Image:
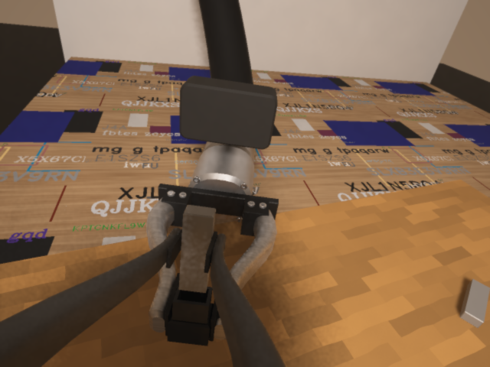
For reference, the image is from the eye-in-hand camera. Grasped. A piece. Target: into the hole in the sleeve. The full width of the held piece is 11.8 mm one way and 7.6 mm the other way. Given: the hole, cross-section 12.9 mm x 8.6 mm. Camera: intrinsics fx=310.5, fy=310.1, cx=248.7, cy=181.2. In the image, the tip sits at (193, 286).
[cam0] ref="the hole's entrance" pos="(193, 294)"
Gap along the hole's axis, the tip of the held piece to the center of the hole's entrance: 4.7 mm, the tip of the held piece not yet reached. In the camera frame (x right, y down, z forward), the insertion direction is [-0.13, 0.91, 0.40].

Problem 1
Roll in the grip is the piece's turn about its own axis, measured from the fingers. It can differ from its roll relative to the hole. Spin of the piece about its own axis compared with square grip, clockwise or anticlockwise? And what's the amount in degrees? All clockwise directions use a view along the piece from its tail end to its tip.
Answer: 0°
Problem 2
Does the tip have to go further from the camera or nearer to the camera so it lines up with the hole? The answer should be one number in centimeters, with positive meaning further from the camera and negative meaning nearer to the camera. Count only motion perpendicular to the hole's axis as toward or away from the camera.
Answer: -0.01
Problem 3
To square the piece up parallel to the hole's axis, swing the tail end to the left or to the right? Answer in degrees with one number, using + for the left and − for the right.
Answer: 0
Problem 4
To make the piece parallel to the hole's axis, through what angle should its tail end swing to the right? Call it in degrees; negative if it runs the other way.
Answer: 0
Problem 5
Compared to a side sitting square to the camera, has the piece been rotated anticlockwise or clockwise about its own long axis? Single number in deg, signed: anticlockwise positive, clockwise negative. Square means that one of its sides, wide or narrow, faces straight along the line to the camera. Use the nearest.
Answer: -8
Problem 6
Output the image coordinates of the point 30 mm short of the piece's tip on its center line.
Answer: (198, 229)
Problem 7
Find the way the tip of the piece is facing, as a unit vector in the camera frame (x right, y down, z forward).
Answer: [-0.13, 0.90, 0.40]
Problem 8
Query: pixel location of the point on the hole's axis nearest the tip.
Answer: (194, 286)
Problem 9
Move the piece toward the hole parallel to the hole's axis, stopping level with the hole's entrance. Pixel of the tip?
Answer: (193, 294)
